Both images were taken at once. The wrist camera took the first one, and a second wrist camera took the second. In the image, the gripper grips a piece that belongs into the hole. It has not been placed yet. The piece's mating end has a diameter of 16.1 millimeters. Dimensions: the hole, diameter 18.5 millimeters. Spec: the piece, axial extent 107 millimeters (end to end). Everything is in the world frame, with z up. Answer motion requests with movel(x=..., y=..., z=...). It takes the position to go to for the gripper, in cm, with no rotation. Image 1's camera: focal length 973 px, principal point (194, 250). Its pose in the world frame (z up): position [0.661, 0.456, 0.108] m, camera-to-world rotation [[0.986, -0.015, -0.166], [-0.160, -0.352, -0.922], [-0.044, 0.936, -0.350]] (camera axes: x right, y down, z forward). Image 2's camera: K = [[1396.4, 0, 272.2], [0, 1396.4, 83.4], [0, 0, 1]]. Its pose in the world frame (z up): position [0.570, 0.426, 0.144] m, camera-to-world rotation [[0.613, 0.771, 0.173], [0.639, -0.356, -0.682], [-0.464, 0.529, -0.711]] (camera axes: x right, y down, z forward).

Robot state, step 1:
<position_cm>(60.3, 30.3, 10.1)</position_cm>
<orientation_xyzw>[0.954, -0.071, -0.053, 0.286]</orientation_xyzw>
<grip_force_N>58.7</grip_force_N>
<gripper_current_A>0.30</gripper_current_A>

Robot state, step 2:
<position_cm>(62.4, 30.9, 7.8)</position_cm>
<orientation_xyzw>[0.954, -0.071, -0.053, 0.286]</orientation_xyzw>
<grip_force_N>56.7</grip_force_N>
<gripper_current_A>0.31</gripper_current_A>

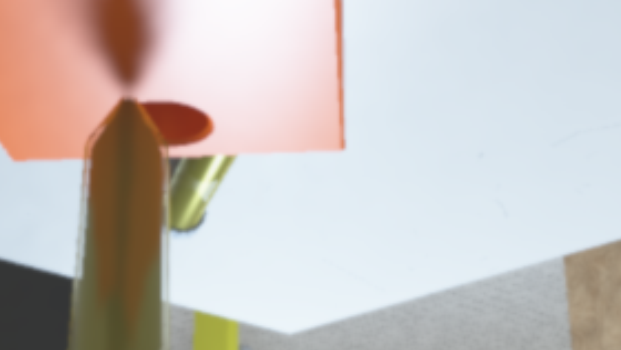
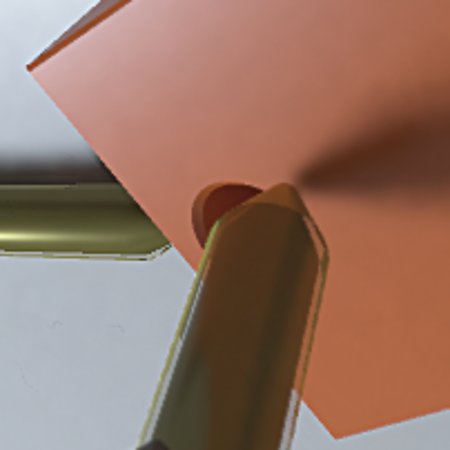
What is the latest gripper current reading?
0.31 A
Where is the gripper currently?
(62.4, 30.9, 7.8)
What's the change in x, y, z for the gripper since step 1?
(2.1, 0.6, -2.3)
